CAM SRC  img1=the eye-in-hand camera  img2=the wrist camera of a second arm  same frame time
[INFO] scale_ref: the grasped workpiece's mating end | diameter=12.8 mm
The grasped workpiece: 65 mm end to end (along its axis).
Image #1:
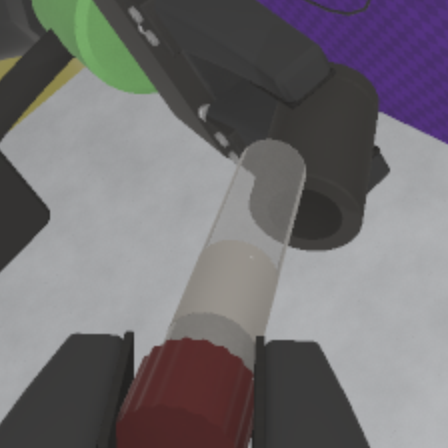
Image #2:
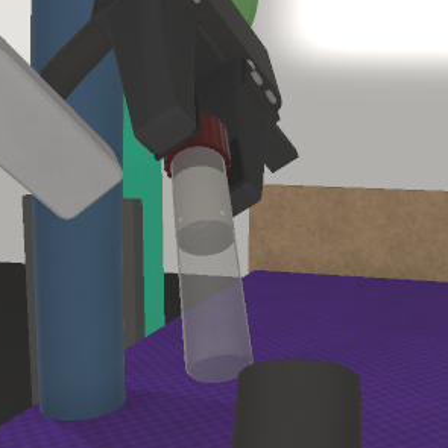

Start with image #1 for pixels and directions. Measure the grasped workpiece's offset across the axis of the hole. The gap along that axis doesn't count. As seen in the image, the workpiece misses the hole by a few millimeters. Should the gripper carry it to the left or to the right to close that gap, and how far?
To the right, 8.1 mm

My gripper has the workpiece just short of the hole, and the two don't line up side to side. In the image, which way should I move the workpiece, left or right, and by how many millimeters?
Right, 8.1 mm

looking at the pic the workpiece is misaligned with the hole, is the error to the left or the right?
to the left

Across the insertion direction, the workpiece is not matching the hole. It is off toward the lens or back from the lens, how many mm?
Toward the lens, 13.1 mm.

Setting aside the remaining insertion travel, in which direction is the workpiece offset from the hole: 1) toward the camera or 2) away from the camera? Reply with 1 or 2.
1

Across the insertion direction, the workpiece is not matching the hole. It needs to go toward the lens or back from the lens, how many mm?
Back from the lens, 13.1 mm.

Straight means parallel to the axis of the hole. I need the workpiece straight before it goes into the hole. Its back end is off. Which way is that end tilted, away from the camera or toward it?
Toward the camera.
